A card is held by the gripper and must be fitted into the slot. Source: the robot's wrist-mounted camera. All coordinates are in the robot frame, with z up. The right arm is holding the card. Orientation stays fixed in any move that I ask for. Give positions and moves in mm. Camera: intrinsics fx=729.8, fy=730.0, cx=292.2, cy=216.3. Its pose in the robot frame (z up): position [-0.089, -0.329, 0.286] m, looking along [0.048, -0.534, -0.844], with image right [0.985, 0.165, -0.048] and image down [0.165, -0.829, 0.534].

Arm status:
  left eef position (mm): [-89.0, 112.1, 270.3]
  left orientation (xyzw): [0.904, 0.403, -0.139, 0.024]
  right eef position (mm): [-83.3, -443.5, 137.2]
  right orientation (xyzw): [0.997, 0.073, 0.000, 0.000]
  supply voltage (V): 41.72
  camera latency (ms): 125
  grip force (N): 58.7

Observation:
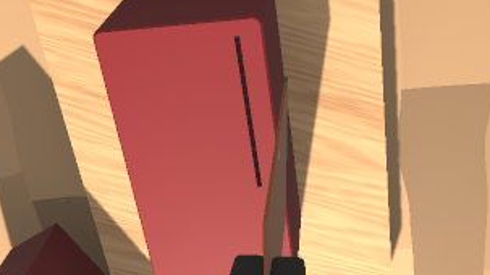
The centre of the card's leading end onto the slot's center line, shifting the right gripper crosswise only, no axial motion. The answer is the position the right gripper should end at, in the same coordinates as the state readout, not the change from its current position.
[-97.4, -434.1, 137.2]
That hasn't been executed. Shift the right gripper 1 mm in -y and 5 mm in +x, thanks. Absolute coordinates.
[-78.3, -444.5, 137.2]
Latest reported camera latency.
125 ms
